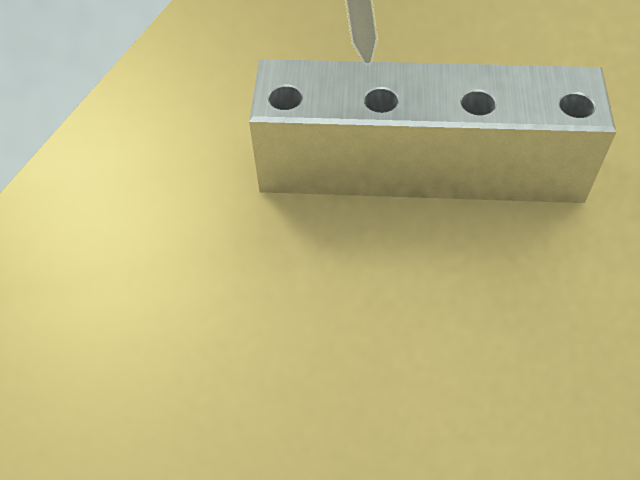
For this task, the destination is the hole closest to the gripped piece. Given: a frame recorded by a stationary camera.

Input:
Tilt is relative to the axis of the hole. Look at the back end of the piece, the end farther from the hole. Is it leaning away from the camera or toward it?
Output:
Away

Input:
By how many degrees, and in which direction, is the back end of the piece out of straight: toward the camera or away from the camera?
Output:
19°, away from the camera

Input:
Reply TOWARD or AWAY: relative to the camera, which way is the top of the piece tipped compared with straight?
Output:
AWAY

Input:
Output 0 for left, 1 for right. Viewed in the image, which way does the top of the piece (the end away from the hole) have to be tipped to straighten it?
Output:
1

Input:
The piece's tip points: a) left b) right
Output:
b

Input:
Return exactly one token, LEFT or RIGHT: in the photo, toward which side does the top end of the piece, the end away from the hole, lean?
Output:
LEFT

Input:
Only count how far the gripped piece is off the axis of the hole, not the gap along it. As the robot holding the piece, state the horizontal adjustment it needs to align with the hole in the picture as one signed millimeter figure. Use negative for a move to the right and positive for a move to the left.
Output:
-6 mm
